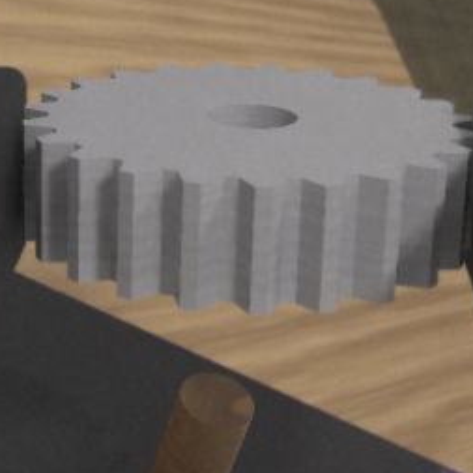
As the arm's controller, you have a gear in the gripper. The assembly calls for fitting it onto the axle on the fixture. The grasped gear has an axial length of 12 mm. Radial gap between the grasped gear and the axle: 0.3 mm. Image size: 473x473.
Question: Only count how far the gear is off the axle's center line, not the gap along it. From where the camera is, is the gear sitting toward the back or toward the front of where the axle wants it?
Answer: front

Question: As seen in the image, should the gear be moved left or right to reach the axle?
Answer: Right

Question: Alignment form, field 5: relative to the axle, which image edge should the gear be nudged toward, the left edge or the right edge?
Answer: Right edge

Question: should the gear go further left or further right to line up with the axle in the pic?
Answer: further right

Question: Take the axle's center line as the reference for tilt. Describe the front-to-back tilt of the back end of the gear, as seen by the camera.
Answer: Leaning away from the camera

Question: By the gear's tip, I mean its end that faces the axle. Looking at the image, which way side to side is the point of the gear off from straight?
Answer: Right
